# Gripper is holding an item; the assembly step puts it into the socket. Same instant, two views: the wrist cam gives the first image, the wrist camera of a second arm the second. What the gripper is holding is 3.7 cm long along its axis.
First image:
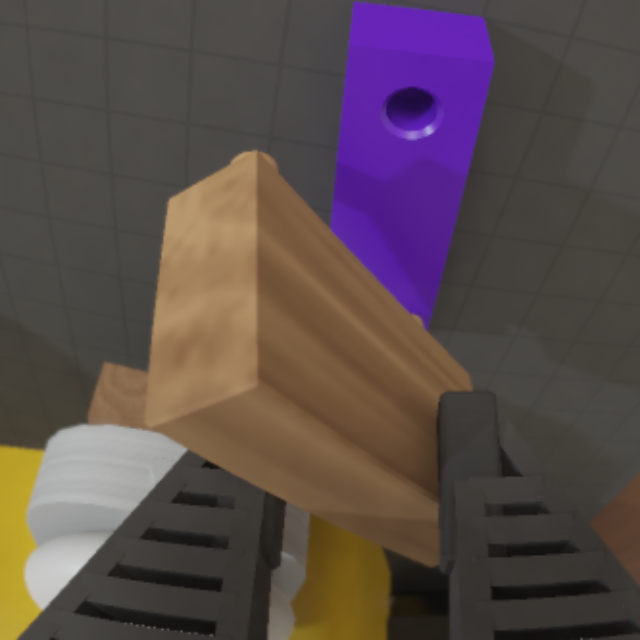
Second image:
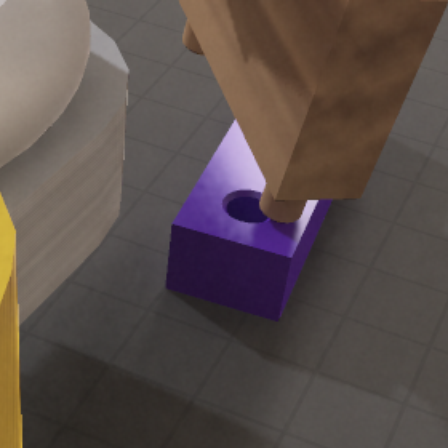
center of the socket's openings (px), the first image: (391, 229)
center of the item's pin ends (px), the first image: (337, 255)
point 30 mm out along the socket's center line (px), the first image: (391, 419)
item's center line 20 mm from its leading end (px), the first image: (351, 376)
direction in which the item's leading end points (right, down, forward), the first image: [-0.14, -0.63, 0.76]
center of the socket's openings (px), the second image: (287, 135)
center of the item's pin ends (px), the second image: (236, 122)
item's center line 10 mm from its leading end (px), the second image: (255, 64)
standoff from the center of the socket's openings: 0.2 cm
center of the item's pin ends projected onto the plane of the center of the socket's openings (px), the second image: (234, 136)
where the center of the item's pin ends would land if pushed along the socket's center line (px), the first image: (338, 243)

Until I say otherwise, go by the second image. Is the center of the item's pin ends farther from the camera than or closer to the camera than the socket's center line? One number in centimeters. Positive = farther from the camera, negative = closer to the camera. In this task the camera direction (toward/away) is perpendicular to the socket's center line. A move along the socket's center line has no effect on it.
-0.2

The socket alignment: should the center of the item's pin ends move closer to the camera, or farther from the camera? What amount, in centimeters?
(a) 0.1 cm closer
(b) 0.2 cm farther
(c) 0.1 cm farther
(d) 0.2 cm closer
b

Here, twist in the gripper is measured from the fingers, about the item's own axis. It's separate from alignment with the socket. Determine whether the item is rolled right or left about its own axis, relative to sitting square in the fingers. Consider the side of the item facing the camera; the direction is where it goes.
right

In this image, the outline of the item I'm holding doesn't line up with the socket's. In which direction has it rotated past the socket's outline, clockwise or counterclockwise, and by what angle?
Counterclockwise, 36°.

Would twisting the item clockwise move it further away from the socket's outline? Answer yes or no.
No

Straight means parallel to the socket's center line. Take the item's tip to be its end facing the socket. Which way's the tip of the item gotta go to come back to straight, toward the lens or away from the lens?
Toward

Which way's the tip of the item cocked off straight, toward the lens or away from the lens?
Away

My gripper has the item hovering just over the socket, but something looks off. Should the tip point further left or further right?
Further right.

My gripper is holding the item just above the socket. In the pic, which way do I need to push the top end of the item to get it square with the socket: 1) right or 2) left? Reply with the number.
2

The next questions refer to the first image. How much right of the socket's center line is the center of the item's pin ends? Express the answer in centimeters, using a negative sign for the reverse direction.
-0.7

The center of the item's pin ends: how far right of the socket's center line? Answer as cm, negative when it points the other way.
-0.7
